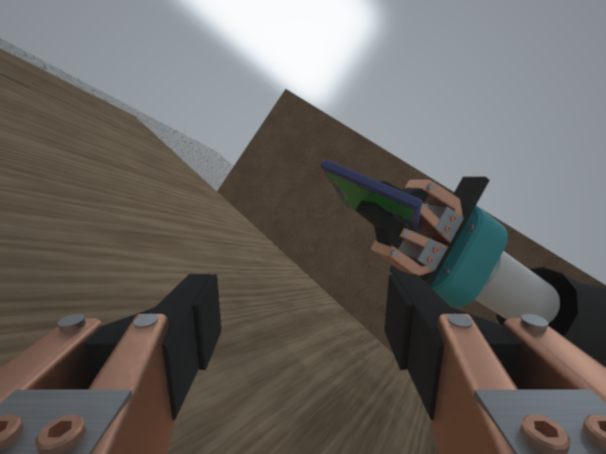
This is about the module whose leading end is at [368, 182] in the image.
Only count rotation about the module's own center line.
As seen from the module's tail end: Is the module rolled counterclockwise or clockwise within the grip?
clockwise
